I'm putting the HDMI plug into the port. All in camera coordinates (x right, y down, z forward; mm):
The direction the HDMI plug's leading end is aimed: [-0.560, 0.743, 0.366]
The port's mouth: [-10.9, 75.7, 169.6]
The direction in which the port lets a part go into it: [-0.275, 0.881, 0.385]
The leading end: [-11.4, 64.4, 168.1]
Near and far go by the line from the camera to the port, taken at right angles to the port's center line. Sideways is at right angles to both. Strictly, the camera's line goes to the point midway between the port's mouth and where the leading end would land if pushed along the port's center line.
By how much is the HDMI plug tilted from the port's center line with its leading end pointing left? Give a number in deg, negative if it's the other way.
+18
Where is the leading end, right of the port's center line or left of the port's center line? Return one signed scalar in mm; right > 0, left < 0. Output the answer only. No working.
-4
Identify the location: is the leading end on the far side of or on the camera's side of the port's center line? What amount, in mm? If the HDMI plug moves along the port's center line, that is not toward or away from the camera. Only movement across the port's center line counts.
2 mm to the far side
